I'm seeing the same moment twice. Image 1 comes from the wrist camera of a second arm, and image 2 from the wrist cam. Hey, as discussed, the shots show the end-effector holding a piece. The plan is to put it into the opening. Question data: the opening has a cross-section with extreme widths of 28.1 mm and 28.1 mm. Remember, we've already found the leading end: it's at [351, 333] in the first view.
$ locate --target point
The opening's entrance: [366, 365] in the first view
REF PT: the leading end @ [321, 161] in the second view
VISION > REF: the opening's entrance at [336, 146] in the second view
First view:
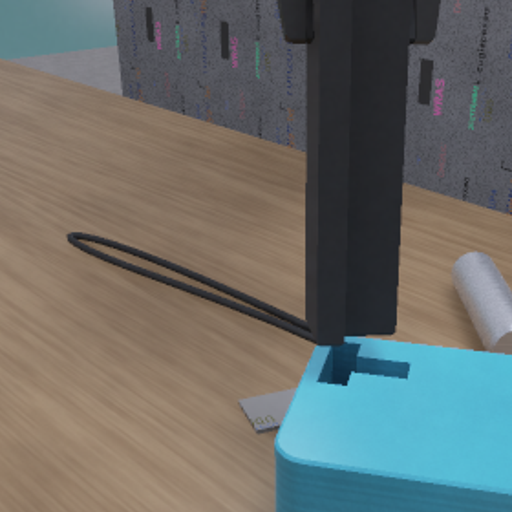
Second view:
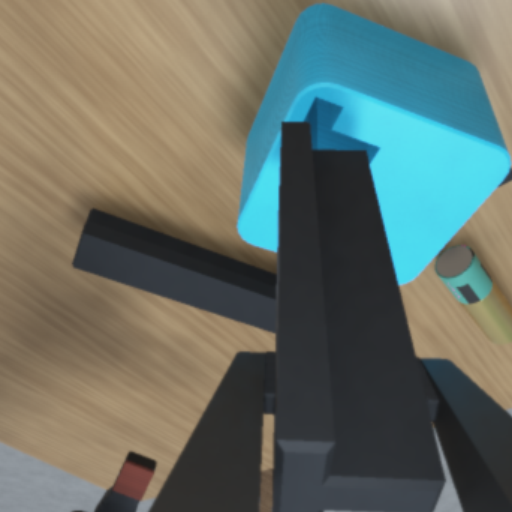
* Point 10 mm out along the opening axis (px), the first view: [368, 339]
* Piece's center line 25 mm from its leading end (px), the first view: [353, 257]
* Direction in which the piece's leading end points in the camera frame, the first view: [-0.01, 0.93, 0.36]
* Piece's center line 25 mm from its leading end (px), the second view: [325, 201]
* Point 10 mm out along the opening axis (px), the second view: [336, 164]
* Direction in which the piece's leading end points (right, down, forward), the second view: [0.05, -0.65, 0.76]
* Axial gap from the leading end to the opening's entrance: 11.4 mm
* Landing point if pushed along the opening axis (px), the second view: [321, 140]
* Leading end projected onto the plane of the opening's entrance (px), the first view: [350, 363]
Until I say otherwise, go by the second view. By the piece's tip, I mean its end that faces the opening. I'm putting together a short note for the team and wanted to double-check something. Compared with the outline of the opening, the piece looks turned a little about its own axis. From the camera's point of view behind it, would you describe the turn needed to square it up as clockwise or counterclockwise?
Clockwise
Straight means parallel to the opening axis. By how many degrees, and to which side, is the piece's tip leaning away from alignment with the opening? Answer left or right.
2 degrees, left
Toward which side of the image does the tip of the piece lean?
Left
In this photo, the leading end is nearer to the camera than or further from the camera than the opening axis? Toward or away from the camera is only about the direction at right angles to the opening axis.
Nearer
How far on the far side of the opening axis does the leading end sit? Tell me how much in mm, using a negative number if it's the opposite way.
-2.8
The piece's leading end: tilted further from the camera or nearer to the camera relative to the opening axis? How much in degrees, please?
Further, 10 deg
